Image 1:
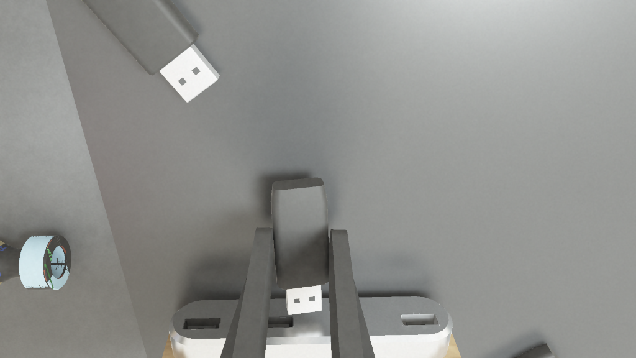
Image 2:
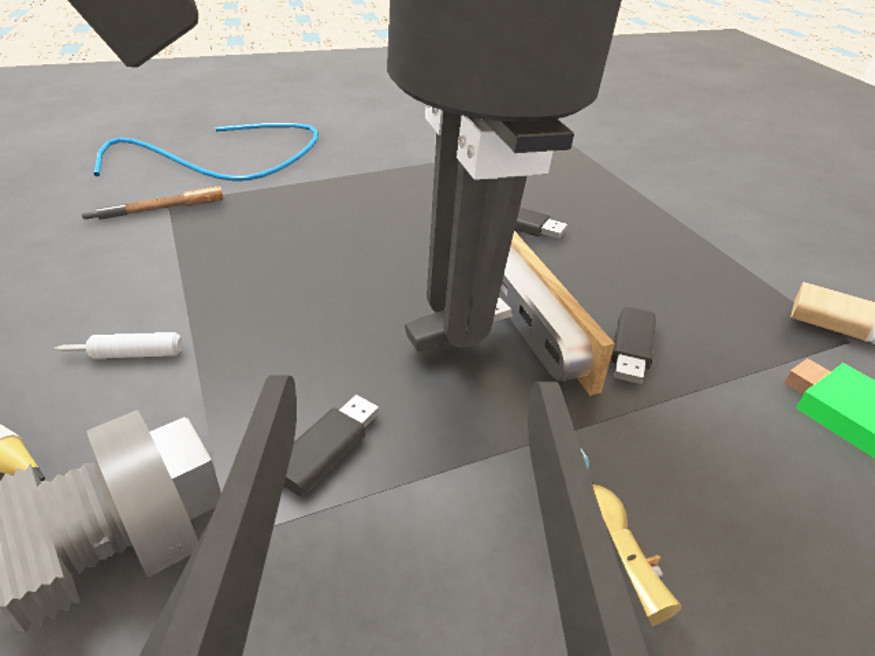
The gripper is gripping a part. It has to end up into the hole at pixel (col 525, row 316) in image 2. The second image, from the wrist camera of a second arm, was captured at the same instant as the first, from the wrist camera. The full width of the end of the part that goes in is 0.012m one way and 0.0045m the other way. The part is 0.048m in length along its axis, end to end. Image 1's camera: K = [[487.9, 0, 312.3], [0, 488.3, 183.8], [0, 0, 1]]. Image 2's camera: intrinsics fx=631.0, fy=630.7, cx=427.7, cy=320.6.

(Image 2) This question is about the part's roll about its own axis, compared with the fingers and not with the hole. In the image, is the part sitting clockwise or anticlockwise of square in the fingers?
anticlockwise

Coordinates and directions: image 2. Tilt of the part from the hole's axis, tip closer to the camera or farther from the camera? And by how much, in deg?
2.3 deg closer

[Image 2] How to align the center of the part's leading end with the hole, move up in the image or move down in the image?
Down

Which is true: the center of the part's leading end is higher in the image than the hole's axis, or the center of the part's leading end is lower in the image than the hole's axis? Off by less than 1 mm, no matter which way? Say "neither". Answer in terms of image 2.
Higher

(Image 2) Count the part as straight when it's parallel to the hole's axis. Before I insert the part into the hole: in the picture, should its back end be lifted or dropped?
Lifted

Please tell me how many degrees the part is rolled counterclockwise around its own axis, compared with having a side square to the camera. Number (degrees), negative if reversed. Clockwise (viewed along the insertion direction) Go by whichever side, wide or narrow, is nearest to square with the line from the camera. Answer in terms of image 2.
-35.3

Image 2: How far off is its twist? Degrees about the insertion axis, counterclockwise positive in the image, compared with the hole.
+7.7

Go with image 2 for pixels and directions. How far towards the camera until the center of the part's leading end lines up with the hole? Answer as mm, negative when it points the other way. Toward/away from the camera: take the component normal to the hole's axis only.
+8.3

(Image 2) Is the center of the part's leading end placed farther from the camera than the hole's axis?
Yes
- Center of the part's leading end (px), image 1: [304, 309]
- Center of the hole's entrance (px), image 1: [275, 322]
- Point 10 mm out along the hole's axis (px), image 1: [274, 301]
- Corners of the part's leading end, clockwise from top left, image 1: [286, 307], [319, 303], [322, 311], [288, 315]
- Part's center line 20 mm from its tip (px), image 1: [301, 260]
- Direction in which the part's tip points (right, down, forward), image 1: [0.03, 0.92, 0.39]
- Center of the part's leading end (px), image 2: [505, 306]
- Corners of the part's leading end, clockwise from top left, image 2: [499, 297], [511, 308], [512, 316], [500, 305]
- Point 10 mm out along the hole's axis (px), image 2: [506, 320]
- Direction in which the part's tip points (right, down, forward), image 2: [0.92, -0.30, 0.24]
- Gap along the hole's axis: 5.2 mm
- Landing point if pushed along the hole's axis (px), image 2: [515, 304]
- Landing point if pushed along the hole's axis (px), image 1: [304, 320]
